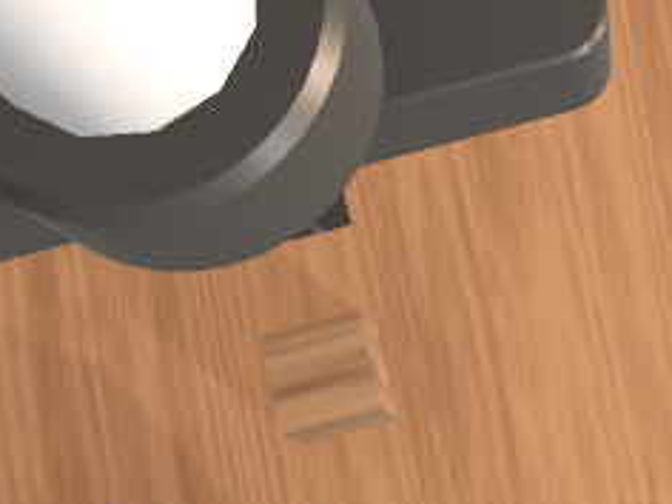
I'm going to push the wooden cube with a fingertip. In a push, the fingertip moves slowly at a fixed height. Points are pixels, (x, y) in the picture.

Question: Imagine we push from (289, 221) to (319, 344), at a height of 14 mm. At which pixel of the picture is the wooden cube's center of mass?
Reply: (330, 379)

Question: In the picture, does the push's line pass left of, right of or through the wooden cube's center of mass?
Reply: Through it

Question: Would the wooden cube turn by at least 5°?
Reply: No
